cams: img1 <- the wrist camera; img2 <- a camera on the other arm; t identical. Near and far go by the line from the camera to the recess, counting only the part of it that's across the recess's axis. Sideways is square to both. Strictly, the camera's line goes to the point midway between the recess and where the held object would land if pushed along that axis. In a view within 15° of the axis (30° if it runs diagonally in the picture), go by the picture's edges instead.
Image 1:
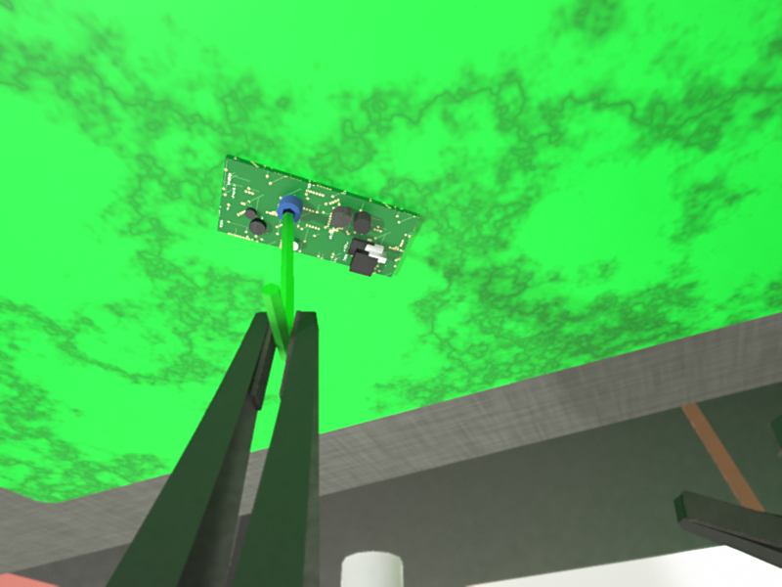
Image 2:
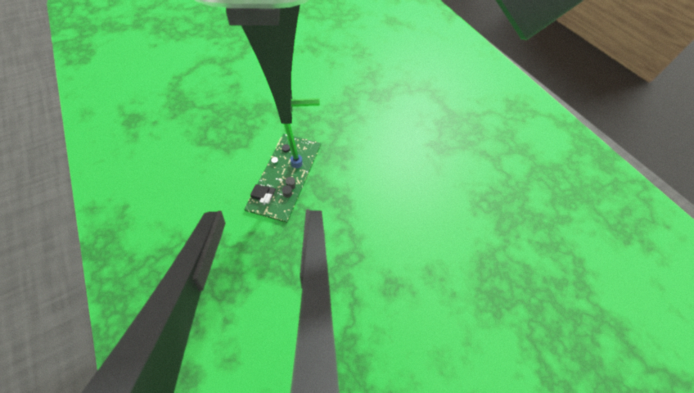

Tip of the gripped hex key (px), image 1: (288, 216)
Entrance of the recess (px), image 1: (288, 213)
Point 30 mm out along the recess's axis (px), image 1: (274, 261)
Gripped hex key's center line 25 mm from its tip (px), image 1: (287, 257)
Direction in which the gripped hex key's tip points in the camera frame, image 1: [-0.17, -0.68, 0.71]
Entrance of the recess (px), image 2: (296, 158)
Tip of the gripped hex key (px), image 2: (295, 157)
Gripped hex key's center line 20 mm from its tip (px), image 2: (292, 143)
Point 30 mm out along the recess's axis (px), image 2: (291, 132)
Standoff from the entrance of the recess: 1.9 mm
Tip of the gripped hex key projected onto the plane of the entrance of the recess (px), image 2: (296, 158)
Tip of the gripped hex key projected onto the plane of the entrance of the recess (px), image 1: (288, 213)

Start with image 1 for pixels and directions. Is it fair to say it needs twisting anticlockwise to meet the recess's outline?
No
